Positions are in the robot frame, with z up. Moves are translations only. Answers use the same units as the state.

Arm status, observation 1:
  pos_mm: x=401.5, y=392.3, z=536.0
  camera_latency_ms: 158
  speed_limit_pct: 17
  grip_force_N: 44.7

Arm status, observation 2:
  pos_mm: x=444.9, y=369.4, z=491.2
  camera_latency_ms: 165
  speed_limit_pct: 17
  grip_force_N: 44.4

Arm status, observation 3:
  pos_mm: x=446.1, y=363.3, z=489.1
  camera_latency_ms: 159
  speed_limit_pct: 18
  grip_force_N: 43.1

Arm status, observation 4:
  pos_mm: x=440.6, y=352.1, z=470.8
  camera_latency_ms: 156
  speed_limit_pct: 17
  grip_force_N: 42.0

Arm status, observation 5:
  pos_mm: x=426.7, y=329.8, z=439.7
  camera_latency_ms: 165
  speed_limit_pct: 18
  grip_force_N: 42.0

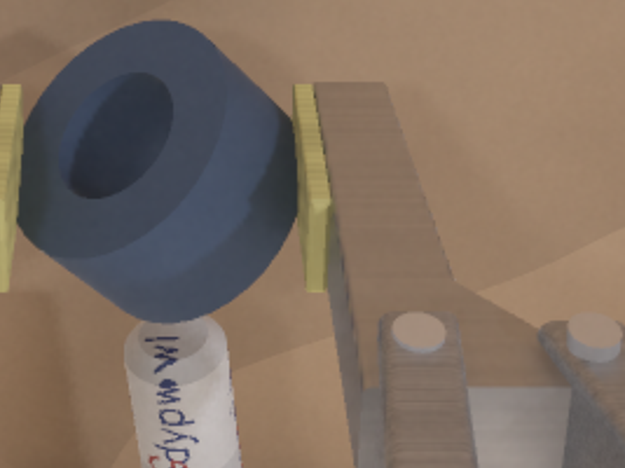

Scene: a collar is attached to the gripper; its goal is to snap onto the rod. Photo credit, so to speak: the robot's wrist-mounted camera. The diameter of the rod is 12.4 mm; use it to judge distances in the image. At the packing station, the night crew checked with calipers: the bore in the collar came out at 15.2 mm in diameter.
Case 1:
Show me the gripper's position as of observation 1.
x=401.5, y=392.3, z=536.0
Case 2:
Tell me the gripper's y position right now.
329.8
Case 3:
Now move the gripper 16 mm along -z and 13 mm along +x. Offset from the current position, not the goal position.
x=13.0, y=0.0, z=-16.0
